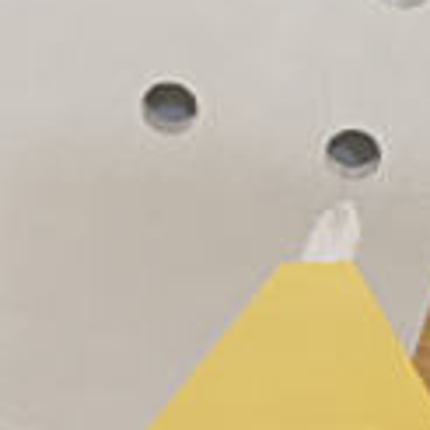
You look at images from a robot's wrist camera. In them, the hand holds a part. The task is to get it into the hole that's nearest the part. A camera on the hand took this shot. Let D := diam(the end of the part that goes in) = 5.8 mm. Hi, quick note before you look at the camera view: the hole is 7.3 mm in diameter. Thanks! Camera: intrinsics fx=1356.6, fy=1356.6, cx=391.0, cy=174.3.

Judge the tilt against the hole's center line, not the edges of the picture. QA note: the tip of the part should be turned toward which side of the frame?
Left
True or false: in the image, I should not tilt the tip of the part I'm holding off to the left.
False
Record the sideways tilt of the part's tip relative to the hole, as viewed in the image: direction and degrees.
Right, 9°
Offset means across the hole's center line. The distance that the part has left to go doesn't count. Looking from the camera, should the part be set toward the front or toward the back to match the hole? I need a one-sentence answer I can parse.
It should be set toward the front.
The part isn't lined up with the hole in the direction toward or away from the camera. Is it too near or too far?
Too far
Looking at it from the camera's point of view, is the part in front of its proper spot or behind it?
behind
